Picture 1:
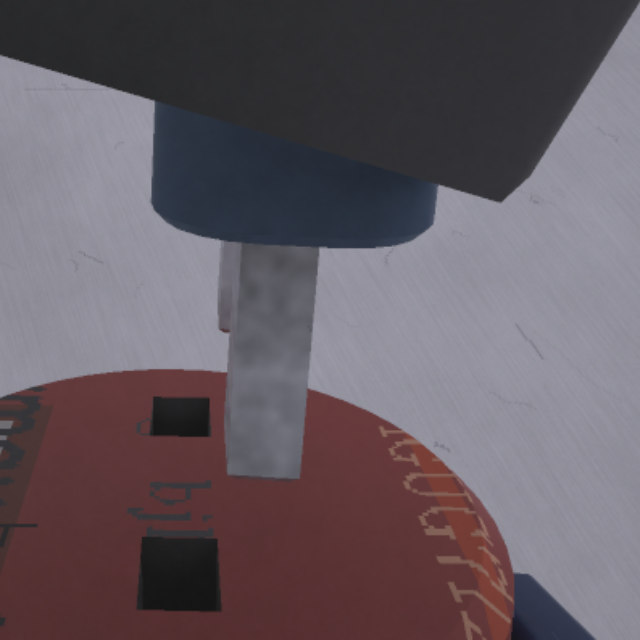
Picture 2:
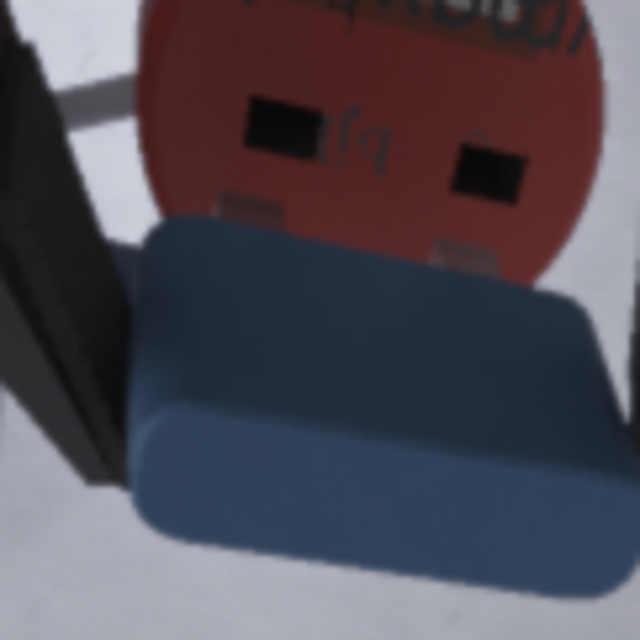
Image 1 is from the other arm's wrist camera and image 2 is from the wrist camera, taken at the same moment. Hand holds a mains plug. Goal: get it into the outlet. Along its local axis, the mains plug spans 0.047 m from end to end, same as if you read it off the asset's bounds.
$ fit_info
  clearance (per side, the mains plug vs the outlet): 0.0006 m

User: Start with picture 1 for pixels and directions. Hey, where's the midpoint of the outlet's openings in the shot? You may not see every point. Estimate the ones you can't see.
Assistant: (180, 481)

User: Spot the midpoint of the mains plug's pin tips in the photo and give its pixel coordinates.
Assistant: (249, 377)

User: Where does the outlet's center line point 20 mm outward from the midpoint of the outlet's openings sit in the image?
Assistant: (181, 232)

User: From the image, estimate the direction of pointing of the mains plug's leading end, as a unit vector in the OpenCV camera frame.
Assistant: [-0.04, 0.97, 0.24]

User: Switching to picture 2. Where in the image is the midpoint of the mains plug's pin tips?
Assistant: (355, 236)

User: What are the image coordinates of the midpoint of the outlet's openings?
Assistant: (387, 152)

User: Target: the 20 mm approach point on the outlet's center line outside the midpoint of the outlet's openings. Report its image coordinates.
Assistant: (409, 239)

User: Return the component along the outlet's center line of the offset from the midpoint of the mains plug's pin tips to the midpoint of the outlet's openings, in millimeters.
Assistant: 10.3 mm

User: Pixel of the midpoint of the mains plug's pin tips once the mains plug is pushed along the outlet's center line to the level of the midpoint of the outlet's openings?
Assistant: (346, 192)

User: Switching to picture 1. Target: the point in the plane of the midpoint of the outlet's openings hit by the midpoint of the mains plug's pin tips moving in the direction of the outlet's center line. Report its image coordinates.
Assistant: (245, 507)

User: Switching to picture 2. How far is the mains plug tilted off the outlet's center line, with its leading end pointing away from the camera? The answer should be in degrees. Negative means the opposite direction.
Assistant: -2.2

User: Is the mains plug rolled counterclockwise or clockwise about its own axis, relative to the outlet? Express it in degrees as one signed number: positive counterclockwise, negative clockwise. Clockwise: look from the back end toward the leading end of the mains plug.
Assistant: -0.9

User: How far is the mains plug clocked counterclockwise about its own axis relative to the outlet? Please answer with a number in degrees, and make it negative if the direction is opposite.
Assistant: -0.9

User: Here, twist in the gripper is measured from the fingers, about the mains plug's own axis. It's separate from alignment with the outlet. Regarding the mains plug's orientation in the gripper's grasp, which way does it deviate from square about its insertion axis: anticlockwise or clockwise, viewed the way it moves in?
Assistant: Clockwise

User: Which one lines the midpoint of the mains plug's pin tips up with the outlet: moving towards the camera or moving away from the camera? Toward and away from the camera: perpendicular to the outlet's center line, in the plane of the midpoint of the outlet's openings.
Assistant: towards

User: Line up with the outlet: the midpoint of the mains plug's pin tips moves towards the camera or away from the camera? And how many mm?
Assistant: towards, 3.0 mm

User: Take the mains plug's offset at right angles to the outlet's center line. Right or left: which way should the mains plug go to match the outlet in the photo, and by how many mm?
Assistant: Right, 5.1 mm

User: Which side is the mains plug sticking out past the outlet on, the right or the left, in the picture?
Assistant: left

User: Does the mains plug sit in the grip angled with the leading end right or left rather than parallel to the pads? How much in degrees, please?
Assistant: left, 8.7°

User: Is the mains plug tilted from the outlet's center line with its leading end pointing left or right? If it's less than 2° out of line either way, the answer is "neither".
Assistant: neither

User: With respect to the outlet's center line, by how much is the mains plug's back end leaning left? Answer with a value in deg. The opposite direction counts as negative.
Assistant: 0.8

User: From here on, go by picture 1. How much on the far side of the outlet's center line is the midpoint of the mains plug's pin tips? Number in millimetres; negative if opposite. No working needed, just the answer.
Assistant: -3.2

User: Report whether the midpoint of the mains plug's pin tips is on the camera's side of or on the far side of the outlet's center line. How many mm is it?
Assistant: camera's side, 3.2 mm

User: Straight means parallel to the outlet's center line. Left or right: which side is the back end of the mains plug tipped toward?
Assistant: Right
